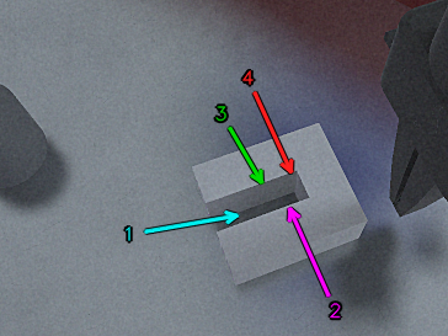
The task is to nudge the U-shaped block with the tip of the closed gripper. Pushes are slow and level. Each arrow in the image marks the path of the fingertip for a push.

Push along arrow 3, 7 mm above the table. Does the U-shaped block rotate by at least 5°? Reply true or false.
false

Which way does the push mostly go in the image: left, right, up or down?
down
